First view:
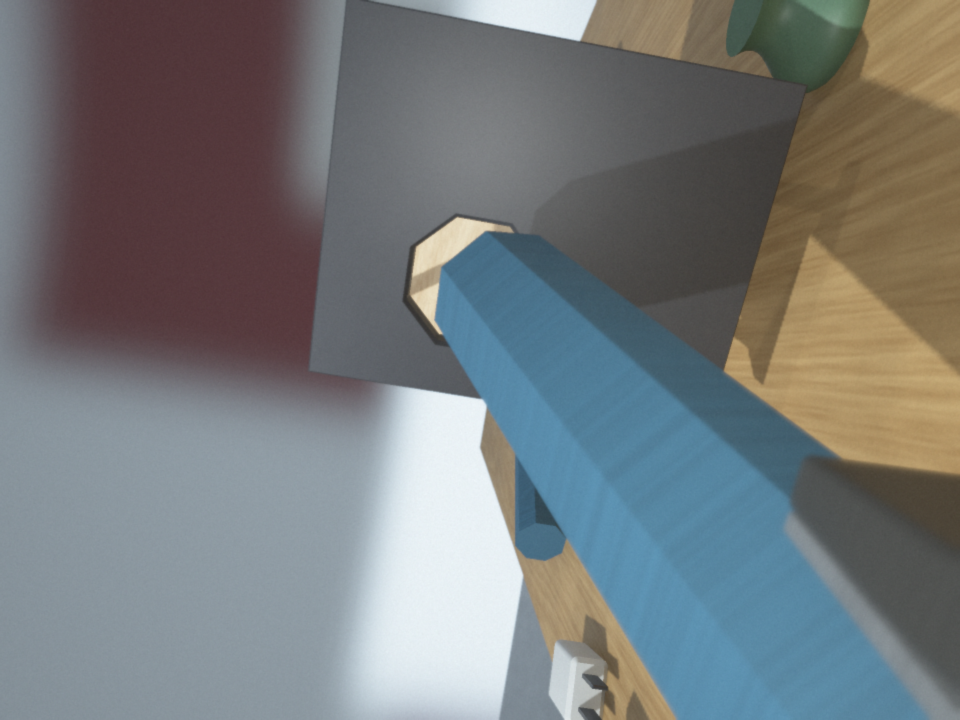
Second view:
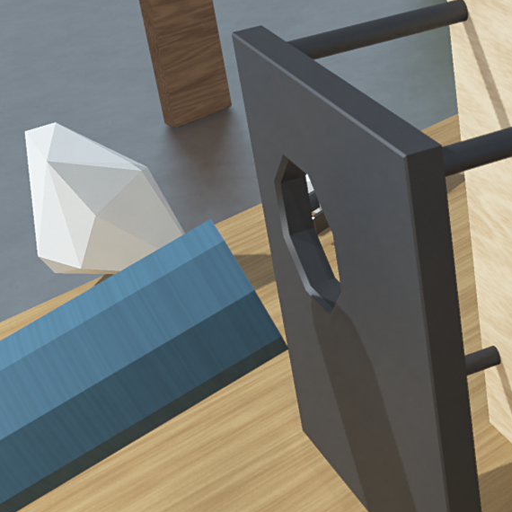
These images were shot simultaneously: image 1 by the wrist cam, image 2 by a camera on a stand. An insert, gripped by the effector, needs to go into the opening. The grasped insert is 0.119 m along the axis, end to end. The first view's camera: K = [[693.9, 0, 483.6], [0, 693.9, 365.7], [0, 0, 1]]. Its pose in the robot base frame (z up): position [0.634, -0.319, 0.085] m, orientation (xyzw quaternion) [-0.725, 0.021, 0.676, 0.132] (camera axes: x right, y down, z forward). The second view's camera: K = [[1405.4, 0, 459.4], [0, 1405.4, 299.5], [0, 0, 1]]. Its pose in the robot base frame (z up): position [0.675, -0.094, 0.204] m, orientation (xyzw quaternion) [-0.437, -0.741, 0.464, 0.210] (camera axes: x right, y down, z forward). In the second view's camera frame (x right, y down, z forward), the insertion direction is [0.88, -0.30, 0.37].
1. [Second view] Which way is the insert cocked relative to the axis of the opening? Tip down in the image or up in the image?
up
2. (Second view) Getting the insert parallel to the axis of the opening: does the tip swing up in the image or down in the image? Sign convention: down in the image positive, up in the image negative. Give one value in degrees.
13
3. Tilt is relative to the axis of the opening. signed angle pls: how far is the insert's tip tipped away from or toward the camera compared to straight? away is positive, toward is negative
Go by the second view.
-13°
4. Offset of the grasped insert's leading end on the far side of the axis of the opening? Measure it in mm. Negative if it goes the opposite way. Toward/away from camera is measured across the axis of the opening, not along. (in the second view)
1.7
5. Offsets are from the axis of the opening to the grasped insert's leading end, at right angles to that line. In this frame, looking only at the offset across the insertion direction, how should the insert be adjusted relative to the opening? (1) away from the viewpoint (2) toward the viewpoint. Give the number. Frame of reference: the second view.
2
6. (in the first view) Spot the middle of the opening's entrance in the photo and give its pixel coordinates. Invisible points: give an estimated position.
(472, 285)
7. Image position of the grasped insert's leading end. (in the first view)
(501, 297)
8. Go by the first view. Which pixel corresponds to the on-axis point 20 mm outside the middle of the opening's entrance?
(471, 304)
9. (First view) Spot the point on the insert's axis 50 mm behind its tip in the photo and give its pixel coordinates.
(602, 408)
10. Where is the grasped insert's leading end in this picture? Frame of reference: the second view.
(250, 284)
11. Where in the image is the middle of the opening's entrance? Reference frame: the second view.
(306, 235)
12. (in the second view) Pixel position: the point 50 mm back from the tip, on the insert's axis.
(27, 415)
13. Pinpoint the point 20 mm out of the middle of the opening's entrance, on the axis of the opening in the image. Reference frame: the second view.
(213, 263)
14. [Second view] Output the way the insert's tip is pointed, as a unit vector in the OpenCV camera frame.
[0.85, -0.51, 0.13]
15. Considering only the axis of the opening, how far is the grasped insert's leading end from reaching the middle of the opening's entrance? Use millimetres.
13.7 mm
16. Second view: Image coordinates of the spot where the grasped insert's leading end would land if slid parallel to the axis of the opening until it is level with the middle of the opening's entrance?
(313, 264)
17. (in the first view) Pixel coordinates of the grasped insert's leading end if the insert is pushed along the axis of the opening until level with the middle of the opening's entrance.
(500, 284)
